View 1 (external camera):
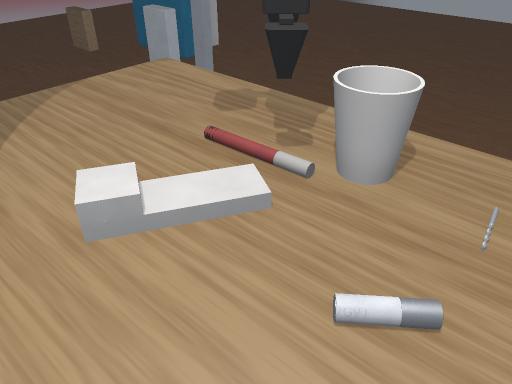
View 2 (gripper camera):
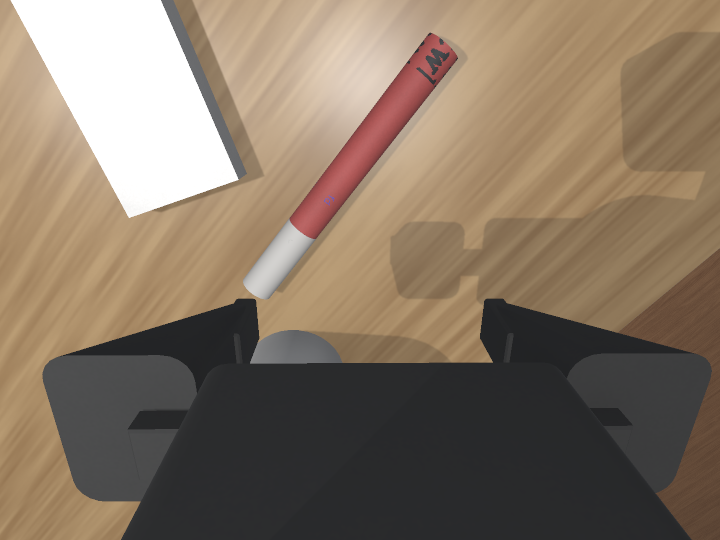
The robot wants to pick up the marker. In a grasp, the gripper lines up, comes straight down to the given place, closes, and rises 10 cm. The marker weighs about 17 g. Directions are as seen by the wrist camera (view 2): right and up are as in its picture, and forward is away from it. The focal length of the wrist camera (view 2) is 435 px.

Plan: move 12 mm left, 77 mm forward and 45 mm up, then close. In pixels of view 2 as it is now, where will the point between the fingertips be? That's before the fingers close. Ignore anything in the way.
(341, 206)

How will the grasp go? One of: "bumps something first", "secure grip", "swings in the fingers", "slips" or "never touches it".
secure grip

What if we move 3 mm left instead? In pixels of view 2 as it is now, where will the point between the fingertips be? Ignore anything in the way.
(359, 319)

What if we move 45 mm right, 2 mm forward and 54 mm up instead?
(516, 141)

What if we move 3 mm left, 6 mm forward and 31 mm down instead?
(361, 415)

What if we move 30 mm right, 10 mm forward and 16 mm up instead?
(463, 266)

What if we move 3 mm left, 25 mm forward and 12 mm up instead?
(360, 277)

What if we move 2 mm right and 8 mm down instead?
(377, 345)

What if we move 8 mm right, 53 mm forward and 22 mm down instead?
(387, 356)

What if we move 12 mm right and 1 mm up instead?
(410, 314)
